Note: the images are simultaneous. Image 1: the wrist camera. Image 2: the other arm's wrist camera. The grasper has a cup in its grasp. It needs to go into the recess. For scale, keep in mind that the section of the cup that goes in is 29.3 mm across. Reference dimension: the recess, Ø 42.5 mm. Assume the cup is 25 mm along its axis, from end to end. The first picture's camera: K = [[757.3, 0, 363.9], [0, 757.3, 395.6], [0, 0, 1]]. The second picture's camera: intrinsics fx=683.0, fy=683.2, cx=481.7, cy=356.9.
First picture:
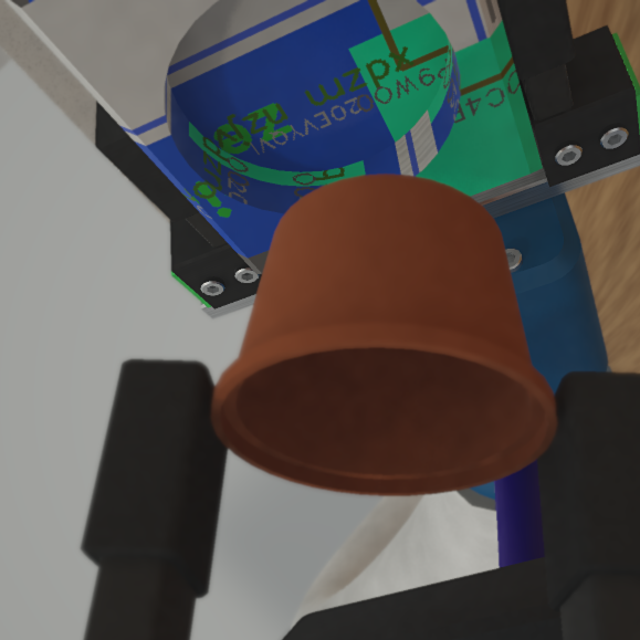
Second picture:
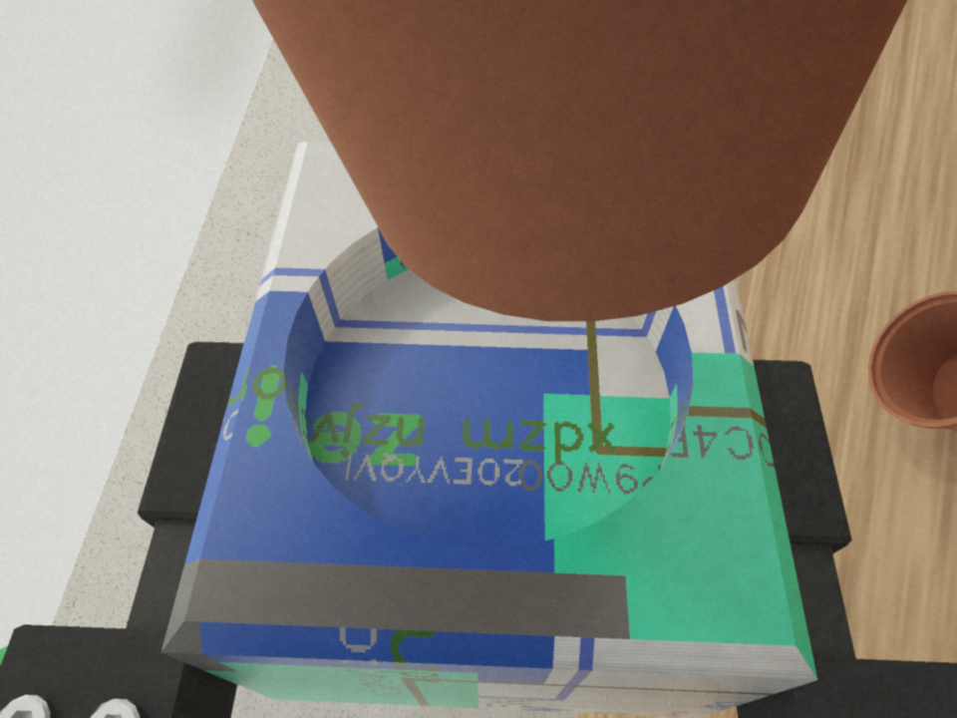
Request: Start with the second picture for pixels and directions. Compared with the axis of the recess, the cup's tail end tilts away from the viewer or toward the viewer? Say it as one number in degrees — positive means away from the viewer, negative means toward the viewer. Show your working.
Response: If it were straight, the cup would be seen about 49° from end-on
It's seen about 52° from end-on
Its tail end leans 52 - 49 = 3° away from the viewer, so its leading end points toward the viewer
Answer: 3
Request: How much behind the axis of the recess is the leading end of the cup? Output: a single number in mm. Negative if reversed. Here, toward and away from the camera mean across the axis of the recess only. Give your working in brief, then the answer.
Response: The second picture: leading end at (581, 154), recess at (488, 346)
The first picture: leading end at (387, 258), recess at (315, 112)
Let g be the gap along the axis, d the offset away from the second picture's camera, and s the offset to the right in the second picture
s ≈ 6.3 mm
In the second picture it looks 13.2 mm out along the axis: 0.55 g + 0.83 d - 0.07 s = 13.2
In the first picture it looks 18.4 mm out along the axis: 0.65 g - 0.73 d - 0.21 s = 18.4
Solving: g = 28.0 mm, d = -2.1 mm
Answer: -2.1
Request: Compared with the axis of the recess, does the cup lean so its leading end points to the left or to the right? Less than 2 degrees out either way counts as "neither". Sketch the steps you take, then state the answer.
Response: Leading end at (581, 154)
10 mm back along its center line: (575, 8)
If it were straight, that would be at (603, 13)
The difference has a component of 27.2 px to the left
At about 17.88 px/mm, that's 27.2 / 17.88 = 1.5 mm
Its tail end leans asin(1.5 / 10) = 9° that way, so its leading end points to the right
Answer: right
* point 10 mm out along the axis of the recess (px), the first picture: (322, 162)
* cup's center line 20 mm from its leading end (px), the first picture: (383, 396)
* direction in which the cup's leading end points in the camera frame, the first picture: [0.04, -0.88, 0.48]
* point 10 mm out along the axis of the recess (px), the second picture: (489, 287)
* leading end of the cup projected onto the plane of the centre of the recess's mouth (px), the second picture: (547, 367)
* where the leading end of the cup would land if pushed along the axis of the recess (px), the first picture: (360, 107)
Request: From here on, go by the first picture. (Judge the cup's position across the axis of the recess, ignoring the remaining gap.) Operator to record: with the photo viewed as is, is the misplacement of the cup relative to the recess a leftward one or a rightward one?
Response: Rightward
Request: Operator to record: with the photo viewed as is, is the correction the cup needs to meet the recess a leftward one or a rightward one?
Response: Leftward
